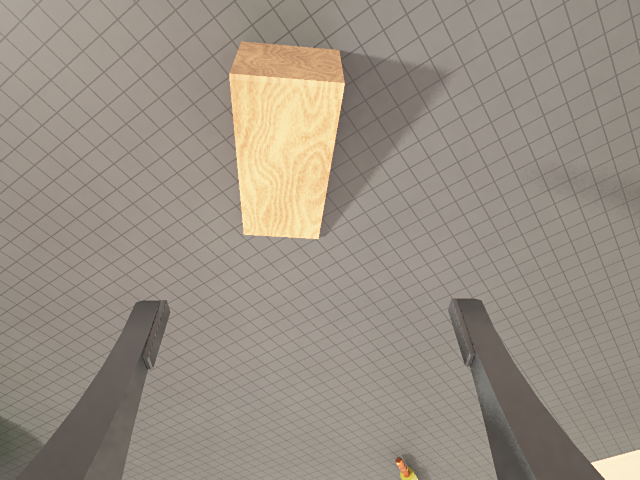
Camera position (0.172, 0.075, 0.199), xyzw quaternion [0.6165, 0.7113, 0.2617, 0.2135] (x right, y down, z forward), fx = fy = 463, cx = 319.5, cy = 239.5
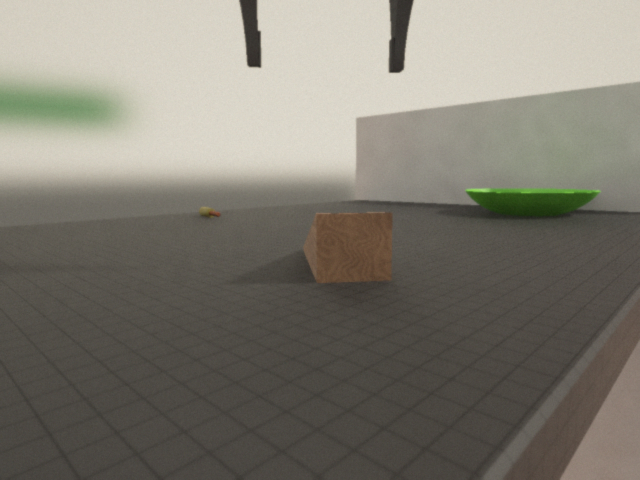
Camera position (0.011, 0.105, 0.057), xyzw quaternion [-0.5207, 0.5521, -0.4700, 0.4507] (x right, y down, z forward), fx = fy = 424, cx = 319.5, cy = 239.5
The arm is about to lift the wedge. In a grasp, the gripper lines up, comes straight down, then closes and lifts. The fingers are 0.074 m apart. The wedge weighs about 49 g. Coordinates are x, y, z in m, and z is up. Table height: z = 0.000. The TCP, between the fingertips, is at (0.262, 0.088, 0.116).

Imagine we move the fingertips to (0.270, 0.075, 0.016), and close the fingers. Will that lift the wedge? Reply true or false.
true
